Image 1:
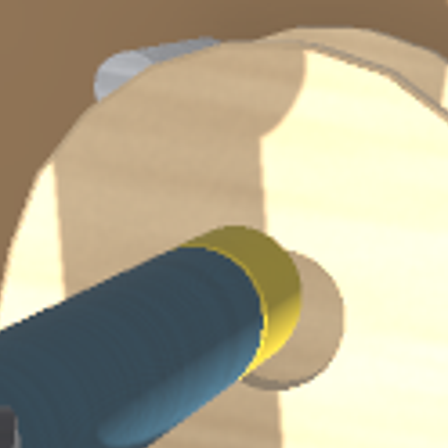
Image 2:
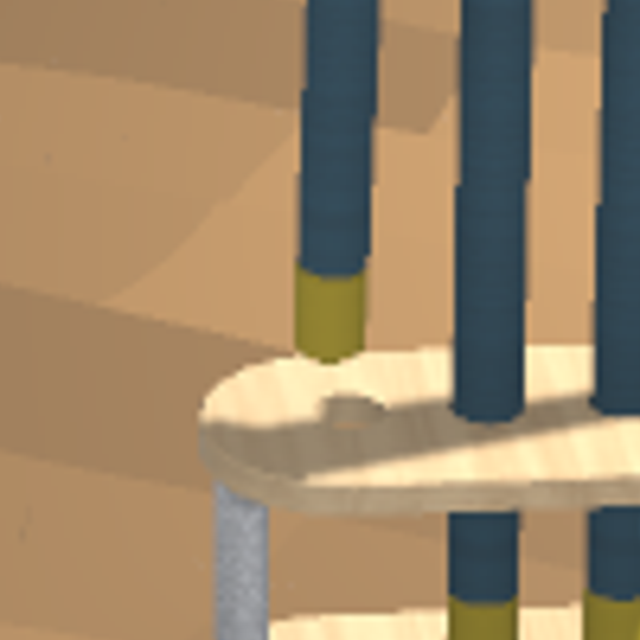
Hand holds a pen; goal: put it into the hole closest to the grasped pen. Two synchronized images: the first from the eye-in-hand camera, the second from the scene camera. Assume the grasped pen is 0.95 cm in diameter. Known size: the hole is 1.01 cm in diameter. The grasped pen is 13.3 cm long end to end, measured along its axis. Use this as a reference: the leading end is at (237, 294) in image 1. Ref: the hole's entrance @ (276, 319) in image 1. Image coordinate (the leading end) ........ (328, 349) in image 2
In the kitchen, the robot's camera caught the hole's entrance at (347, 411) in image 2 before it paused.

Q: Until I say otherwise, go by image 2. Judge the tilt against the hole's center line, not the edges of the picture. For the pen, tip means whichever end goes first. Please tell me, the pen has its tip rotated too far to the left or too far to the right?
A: Too far to the left.
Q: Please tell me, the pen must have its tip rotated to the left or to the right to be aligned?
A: To the right.
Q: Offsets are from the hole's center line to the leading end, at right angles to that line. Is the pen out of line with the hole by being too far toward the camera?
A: Yes
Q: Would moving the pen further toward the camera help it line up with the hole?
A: No
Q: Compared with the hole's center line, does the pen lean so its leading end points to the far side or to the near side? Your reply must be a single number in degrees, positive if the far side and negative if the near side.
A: 4
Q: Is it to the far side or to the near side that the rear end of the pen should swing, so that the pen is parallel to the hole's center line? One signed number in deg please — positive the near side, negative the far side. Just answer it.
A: -4
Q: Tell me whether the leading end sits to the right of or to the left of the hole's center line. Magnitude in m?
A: Left, 0.0026 m
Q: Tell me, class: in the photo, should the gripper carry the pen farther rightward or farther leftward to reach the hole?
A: It should carry it farther rightward.
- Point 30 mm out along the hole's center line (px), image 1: (208, 387)
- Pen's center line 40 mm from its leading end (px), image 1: (69, 395)
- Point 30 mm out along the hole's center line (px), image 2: (350, 203)
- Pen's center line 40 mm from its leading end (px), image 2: (340, 75)
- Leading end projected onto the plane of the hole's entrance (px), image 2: (328, 418)
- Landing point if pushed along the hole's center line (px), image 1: (258, 276)
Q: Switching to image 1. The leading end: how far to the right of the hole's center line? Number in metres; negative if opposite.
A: -0.0014
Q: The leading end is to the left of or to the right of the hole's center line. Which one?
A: Left
